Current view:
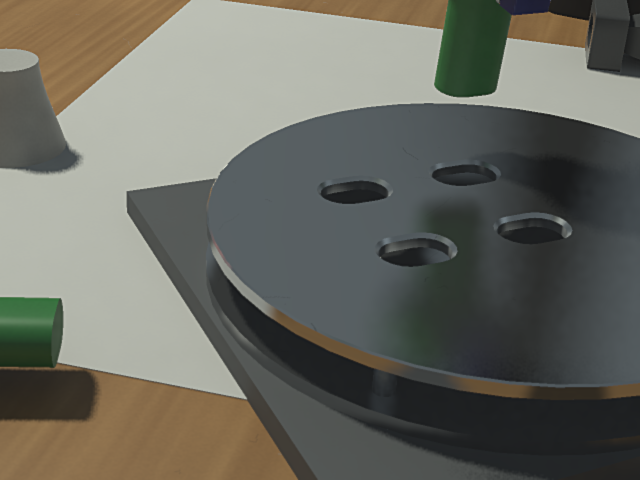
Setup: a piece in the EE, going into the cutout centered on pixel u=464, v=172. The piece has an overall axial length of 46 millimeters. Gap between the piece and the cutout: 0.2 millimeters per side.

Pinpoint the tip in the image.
(465, 86)
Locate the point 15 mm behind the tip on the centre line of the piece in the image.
(475, 33)
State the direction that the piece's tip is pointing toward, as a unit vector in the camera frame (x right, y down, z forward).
[-0.10, 0.82, 0.56]
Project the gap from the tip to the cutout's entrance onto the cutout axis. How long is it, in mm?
18.4 mm
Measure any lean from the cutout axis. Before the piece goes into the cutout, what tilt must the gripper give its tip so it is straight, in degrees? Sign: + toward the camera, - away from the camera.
+5°
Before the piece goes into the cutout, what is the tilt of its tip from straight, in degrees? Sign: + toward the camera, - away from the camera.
-5°
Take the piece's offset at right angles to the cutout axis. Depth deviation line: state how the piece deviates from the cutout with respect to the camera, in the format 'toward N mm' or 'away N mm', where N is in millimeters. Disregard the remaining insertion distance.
away 13.7 mm
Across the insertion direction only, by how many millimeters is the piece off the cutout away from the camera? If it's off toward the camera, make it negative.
+13.7 mm
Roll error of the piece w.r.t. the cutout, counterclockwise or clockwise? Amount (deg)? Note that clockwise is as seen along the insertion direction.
Clockwise, 1 deg
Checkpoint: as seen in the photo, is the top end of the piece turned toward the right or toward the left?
right
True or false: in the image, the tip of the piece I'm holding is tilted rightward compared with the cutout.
False
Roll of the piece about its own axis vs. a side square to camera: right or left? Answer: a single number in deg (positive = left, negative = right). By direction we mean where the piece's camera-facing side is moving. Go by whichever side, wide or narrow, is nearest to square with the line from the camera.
-34
